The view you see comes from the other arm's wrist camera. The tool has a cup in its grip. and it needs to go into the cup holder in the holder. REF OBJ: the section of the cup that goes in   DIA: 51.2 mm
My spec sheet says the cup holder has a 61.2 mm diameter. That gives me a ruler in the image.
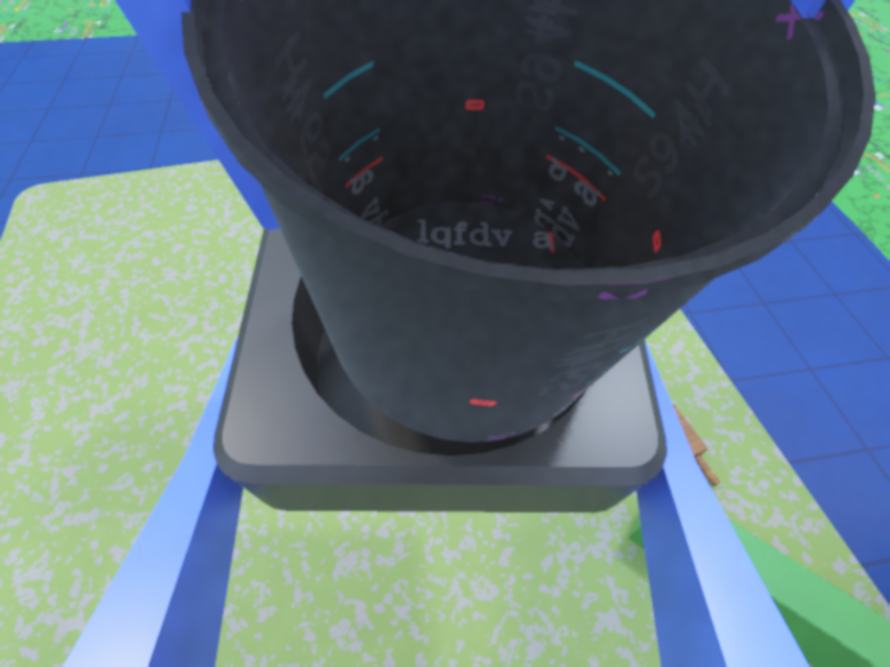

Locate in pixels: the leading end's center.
[467, 307]
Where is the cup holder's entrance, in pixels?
[450, 301]
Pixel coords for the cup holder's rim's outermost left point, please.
[295, 292]
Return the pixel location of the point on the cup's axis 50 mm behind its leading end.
[519, 67]
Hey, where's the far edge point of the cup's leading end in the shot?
[473, 201]
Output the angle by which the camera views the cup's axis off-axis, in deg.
30°
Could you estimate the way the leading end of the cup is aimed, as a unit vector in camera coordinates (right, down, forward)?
[-0.06, 0.44, 0.90]
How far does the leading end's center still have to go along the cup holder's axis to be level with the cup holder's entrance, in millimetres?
2.5 mm
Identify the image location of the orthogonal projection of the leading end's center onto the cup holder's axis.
[450, 294]
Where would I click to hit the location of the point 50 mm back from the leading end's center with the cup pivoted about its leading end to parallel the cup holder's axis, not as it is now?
[490, 44]
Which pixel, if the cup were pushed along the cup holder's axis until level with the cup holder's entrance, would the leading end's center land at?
[466, 314]
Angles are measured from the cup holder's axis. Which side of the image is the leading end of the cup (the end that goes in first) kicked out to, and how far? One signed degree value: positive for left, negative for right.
3°
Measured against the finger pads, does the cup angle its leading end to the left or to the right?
left
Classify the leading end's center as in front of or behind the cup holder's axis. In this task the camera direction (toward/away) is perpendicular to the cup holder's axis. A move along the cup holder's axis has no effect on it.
in front
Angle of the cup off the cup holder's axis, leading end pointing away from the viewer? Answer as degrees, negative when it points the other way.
+4
